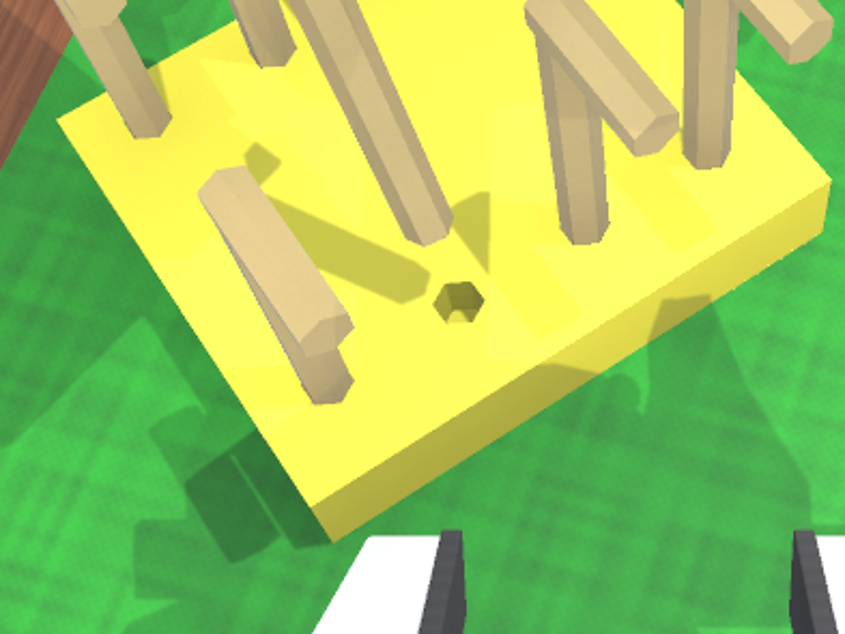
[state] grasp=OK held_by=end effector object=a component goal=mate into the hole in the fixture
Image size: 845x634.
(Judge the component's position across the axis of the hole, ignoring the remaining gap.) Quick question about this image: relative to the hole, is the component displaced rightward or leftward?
It's displaced leftward.

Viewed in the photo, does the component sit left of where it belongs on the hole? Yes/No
Yes

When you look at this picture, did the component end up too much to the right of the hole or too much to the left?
left

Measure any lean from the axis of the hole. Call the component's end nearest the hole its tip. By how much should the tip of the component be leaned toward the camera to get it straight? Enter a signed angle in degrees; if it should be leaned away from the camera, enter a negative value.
-19°

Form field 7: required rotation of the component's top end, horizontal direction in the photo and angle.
Right, 7°

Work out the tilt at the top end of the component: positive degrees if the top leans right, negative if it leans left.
-7°

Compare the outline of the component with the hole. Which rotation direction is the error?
Counterclockwise

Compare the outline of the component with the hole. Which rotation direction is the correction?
Clockwise

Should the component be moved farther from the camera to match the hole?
No
